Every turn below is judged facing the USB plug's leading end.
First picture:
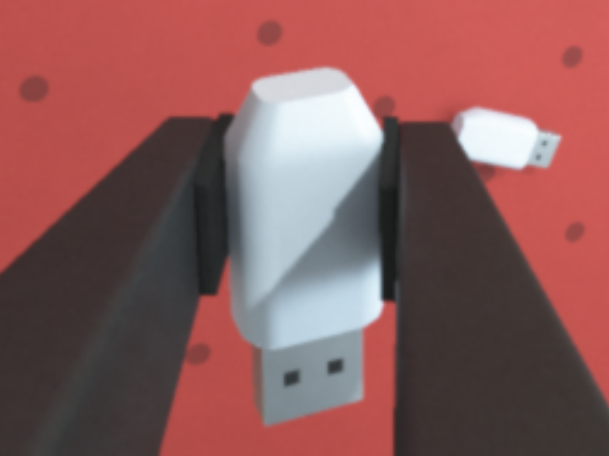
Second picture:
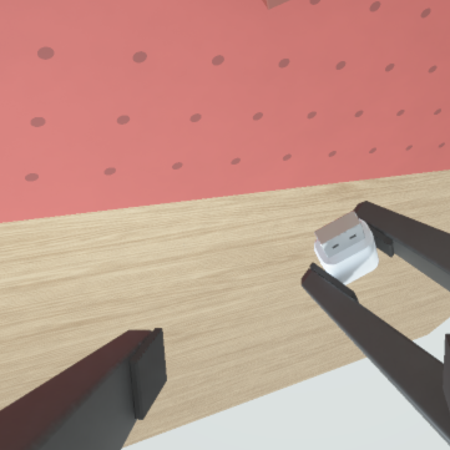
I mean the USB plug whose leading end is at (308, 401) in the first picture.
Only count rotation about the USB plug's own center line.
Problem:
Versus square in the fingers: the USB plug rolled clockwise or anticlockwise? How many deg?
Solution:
Clockwise, 25°
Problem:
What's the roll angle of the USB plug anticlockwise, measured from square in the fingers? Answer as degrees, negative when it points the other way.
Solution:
-25
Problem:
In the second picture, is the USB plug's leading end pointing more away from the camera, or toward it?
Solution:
Toward
